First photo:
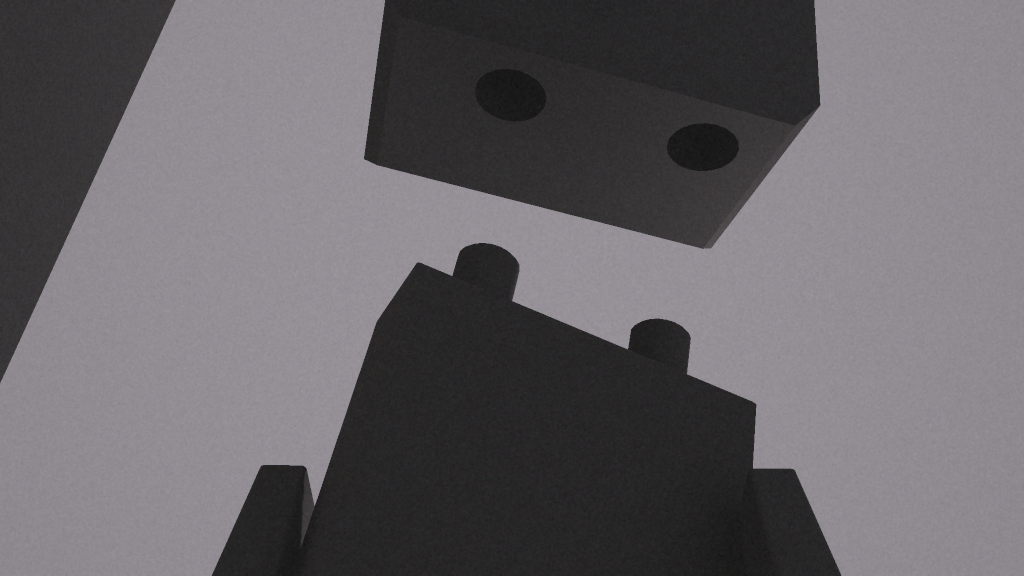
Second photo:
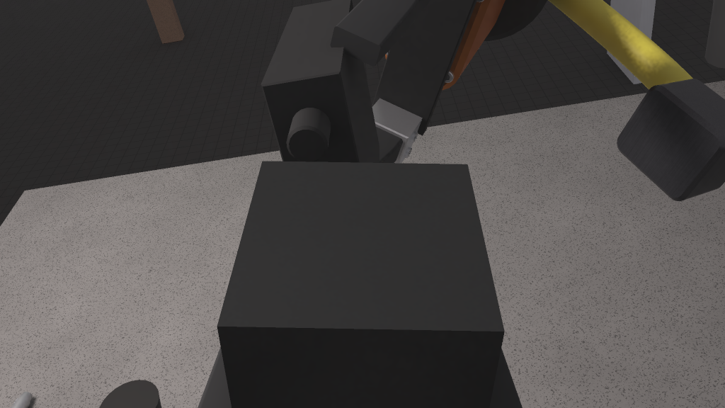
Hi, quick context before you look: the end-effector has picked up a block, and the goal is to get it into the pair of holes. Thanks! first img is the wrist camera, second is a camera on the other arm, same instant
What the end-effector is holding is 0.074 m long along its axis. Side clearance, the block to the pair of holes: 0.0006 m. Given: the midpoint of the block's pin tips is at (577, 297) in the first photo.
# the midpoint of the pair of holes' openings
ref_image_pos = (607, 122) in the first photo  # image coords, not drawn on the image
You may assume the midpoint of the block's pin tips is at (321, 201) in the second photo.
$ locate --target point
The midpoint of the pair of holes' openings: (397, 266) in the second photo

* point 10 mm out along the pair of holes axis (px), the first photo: (601, 177)
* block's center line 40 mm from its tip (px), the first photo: (524, 569)
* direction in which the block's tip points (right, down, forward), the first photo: [0.20, -0.82, 0.54]
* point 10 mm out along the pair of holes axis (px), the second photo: (396, 235)
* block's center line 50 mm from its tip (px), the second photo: (334, 110)
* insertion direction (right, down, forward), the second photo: [-0.02, 0.58, -0.81]
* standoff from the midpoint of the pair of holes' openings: 18.7 mm
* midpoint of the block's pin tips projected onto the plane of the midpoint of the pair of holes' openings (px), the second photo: (314, 255)
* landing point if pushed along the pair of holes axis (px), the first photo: (589, 196)

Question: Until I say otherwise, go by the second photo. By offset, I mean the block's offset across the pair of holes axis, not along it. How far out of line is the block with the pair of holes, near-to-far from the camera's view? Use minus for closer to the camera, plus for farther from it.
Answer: -2.1 mm

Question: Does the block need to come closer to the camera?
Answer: No.

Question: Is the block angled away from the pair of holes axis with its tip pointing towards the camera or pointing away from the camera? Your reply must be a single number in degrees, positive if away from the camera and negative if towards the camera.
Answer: -4

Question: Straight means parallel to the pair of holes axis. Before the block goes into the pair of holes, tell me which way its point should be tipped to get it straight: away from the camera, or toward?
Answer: Away

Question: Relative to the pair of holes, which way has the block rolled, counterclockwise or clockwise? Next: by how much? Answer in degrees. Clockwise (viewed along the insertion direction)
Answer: clockwise, 11°

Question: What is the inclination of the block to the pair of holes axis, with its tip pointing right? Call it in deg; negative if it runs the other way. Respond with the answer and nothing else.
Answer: 0

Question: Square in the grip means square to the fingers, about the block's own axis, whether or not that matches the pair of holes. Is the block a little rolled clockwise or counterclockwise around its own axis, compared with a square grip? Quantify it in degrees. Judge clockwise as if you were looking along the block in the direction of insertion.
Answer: clockwise, 25°

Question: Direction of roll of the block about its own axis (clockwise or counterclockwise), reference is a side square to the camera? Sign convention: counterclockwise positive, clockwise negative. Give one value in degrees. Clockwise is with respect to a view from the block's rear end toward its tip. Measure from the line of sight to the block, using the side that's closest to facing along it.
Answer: -19

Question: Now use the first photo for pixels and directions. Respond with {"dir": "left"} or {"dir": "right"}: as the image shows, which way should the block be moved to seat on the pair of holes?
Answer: {"dir": "right"}

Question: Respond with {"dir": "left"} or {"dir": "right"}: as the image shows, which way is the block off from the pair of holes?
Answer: {"dir": "left"}
